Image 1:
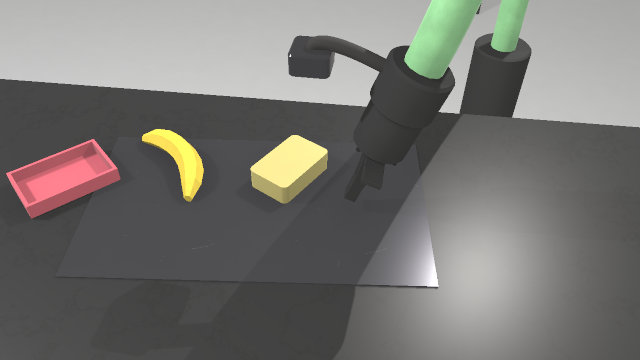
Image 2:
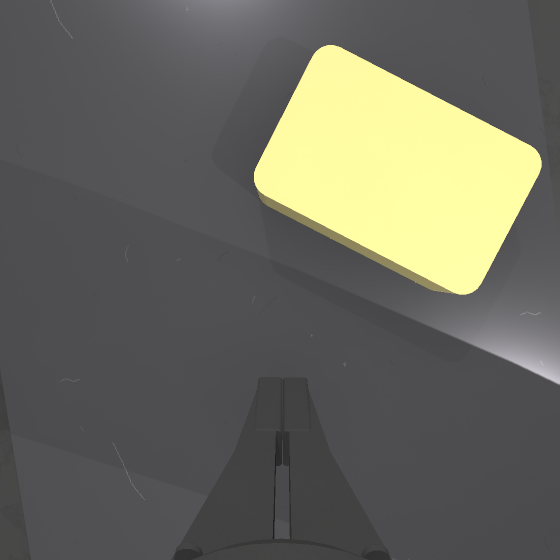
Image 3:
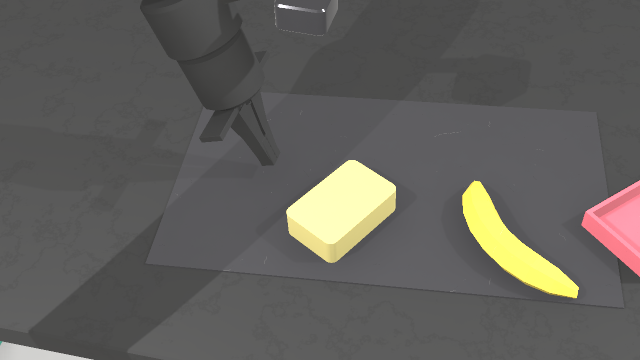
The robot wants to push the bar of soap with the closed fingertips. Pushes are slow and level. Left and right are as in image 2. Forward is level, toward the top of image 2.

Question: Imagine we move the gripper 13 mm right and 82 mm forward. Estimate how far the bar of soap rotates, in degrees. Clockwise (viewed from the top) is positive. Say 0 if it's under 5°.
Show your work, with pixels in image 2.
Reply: The push goes from [282, 393] to [317, 170].
In image 2, it goes mostly up.
The center of mass is at [388, 178]. Projected to the push's height, it's at [391, 175].
The push's line passes left of the center of mass.
Pushing up, left of the center of mass, turns it clockwise.
Answer: 26
